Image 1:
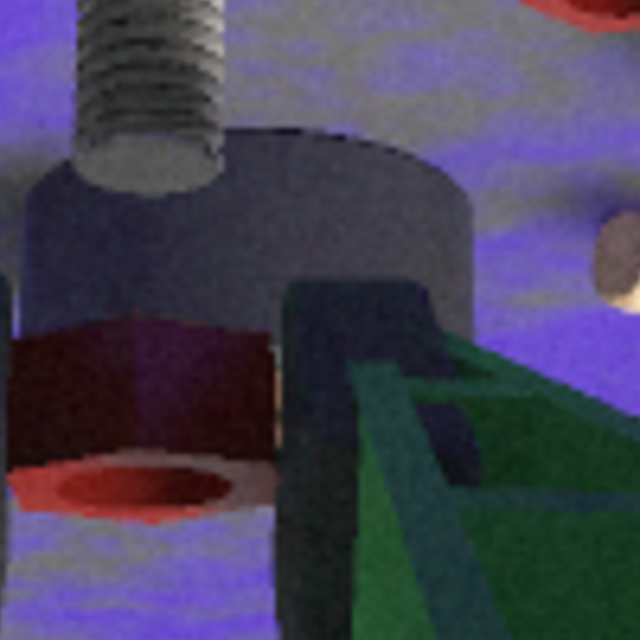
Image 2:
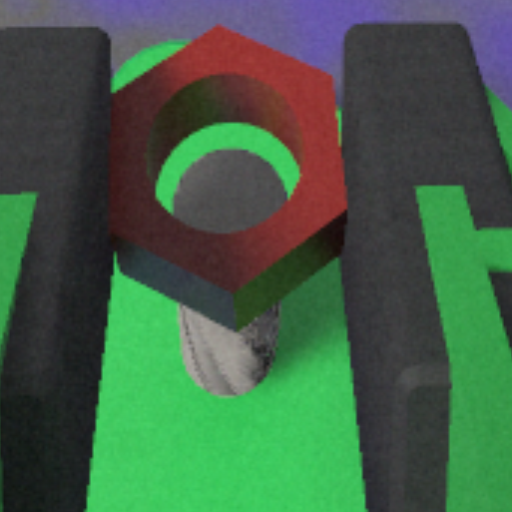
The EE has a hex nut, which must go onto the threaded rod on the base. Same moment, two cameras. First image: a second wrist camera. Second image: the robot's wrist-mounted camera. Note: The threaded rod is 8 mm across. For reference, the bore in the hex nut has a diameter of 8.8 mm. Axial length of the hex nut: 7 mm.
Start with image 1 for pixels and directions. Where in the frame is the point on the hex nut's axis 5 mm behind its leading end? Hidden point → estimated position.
(144, 452)
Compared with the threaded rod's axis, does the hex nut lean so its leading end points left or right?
left
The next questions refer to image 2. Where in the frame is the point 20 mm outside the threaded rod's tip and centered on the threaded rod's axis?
(231, 76)
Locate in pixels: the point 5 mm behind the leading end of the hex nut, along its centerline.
(226, 163)
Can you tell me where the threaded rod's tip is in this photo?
(230, 205)
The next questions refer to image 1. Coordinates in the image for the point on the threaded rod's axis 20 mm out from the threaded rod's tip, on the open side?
(136, 547)
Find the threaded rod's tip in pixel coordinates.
(146, 169)
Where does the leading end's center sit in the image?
(143, 354)
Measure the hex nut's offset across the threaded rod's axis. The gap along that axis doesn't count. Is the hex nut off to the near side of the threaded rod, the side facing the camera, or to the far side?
near
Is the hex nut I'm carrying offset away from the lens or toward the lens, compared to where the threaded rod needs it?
It's offset toward the lens.
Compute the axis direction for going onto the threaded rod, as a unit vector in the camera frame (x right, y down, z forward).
[0.03, -0.95, 0.32]
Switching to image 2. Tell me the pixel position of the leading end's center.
(229, 196)
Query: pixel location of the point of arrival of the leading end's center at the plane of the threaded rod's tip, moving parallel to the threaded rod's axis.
(229, 259)
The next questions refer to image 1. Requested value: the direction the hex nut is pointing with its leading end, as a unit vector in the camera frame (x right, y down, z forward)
[-0.01, -0.95, 0.30]
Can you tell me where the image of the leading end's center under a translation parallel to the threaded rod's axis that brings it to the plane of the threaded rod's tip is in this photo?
(148, 144)
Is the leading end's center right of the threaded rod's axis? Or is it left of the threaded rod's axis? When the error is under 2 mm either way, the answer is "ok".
ok
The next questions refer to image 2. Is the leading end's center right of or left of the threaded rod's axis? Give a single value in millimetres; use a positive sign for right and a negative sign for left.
-0.1
